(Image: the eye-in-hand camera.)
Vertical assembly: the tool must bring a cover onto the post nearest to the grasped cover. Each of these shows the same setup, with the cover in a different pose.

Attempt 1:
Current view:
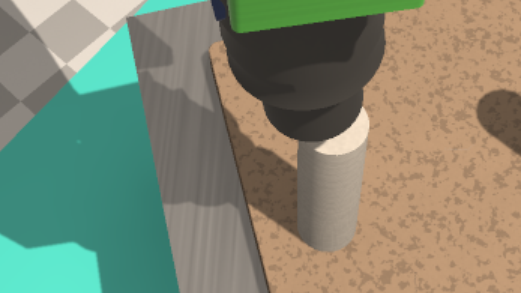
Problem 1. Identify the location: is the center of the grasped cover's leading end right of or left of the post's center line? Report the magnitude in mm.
Left, 3.7 mm
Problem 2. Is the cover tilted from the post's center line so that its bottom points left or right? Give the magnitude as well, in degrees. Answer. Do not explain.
Right, 5°
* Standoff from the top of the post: 9.0 mm

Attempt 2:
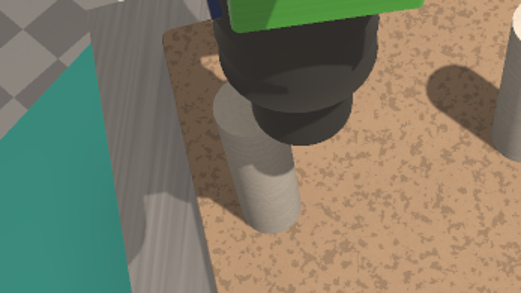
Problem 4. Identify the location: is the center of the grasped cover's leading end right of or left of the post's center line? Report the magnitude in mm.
Right, 9.1 mm
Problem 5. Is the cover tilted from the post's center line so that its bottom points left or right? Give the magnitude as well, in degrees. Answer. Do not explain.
Left, 2°
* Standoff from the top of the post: 6.2 mm

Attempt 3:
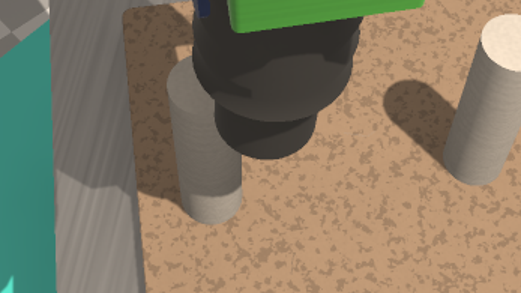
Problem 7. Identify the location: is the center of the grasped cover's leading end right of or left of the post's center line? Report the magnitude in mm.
Right, 10.1 mm
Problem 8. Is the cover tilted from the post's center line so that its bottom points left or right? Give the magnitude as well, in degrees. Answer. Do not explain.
Left, 3°
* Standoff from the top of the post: 1.0 mm
